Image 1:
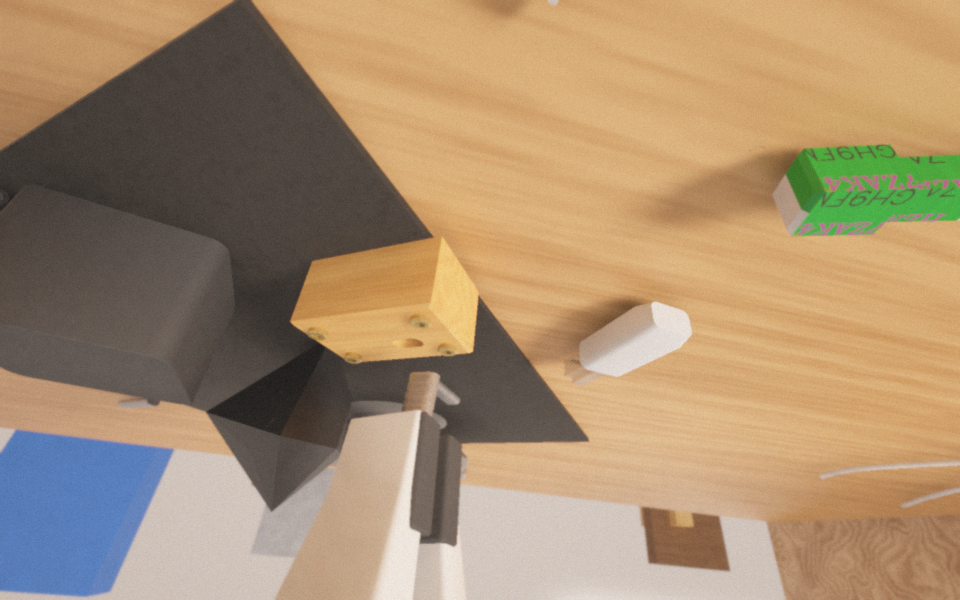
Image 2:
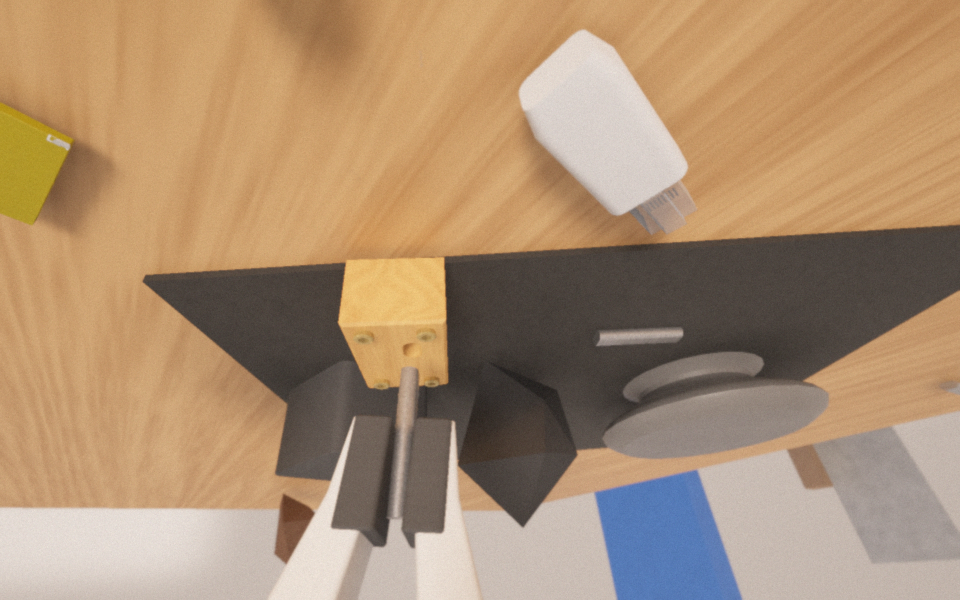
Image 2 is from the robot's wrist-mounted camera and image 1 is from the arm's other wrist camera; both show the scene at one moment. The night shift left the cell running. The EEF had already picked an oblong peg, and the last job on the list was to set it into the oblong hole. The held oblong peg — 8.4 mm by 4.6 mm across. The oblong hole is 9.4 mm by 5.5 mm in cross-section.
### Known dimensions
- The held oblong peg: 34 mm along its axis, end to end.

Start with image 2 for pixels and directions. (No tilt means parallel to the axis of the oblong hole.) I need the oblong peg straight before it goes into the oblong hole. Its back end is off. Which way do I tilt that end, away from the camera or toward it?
Toward the camera.

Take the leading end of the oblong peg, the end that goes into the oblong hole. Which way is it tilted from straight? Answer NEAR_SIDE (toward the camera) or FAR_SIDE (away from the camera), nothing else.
NEAR_SIDE

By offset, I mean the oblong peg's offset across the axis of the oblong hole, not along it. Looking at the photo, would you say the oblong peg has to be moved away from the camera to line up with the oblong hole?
Yes

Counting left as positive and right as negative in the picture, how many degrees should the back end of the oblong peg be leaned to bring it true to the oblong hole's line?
-4°

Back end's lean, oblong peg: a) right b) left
b

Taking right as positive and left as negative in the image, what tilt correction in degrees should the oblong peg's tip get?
-4°
